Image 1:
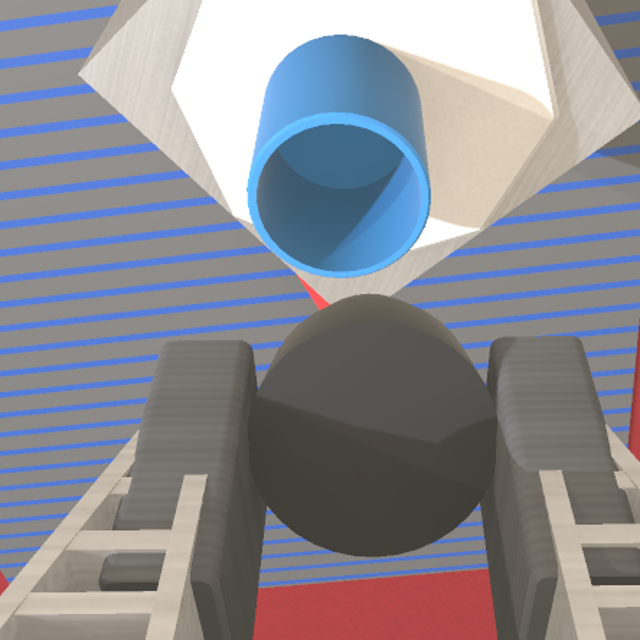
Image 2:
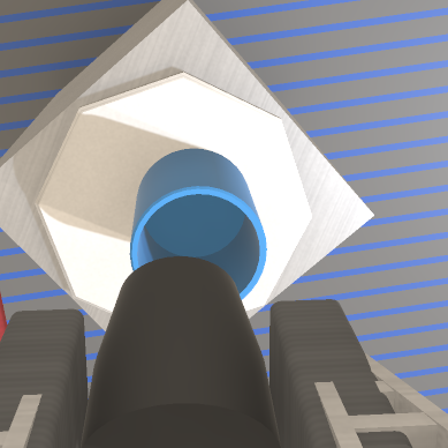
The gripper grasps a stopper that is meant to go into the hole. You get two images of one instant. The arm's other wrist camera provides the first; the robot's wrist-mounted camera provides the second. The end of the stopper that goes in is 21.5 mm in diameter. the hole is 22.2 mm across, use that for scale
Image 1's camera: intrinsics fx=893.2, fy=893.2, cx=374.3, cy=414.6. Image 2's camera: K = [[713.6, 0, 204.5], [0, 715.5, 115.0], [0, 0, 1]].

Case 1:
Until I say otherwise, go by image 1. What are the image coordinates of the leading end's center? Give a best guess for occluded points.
(369, 364)

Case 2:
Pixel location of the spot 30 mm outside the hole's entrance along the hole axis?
(333, 339)

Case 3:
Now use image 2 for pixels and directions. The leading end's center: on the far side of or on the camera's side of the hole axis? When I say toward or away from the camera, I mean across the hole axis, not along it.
camera's side

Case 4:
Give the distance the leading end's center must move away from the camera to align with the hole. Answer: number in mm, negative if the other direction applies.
5.2

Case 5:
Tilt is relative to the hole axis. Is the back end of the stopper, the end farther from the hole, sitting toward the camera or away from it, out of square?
Away from it

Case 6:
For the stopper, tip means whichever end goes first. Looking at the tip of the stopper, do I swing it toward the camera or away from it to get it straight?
Away

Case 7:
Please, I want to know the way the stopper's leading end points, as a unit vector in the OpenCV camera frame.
[-0.04, -0.56, 0.83]

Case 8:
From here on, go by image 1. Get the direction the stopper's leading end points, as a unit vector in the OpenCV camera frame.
[-0.02, -0.35, 0.94]

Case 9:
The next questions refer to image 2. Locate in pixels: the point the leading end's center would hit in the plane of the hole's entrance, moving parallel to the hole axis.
(176, 227)

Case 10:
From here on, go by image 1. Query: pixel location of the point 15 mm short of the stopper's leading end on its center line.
(371, 410)

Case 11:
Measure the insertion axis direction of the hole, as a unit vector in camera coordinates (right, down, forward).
[-0.01, -0.68, 0.74]

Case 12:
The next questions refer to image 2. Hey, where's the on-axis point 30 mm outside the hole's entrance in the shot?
(207, 337)

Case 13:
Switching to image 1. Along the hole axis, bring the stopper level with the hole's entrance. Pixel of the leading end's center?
(368, 234)

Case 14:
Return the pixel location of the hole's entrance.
(339, 202)

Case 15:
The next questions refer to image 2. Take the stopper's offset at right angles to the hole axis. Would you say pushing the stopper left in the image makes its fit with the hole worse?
Yes

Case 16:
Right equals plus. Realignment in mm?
3.6 mm

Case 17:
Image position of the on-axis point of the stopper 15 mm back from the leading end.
(180, 393)

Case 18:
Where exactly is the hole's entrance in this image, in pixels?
(198, 252)

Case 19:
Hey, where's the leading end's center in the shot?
(178, 299)
